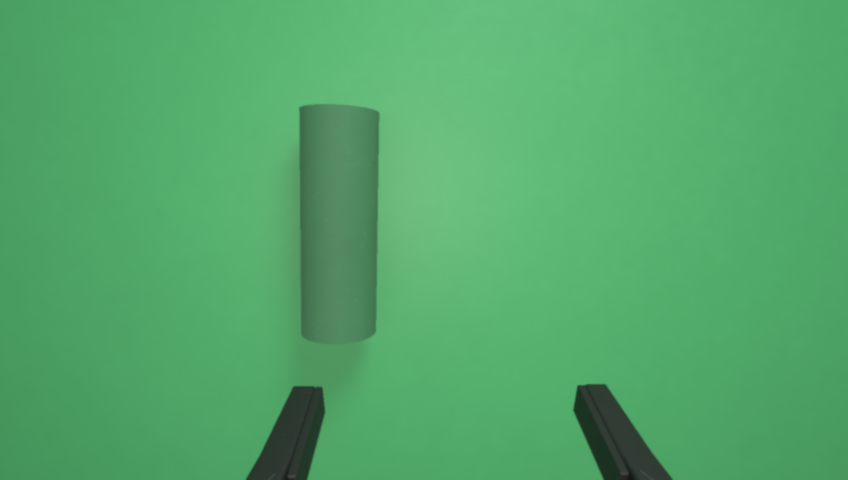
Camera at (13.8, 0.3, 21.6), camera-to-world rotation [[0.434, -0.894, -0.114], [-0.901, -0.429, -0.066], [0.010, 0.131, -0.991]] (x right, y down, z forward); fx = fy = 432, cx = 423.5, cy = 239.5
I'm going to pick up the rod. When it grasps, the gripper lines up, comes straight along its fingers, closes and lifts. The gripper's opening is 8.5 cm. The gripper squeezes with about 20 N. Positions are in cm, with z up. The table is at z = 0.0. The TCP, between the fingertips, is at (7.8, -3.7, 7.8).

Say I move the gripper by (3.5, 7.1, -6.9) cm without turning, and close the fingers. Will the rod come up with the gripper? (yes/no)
yes

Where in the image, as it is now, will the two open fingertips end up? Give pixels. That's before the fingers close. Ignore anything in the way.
(249, 205) and (427, 204)

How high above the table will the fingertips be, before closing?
0.9 cm

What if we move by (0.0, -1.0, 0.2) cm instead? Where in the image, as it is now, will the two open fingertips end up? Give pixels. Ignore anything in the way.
(350, 414) and (603, 412)

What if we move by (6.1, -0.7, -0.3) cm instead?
(421, 246) and (676, 245)

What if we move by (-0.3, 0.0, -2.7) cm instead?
(336, 371) and (548, 370)

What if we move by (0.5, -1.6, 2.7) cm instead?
(363, 453) and (667, 450)

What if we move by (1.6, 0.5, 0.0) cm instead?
(329, 351) and (583, 350)

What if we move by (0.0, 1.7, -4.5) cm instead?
(311, 332) and (504, 331)
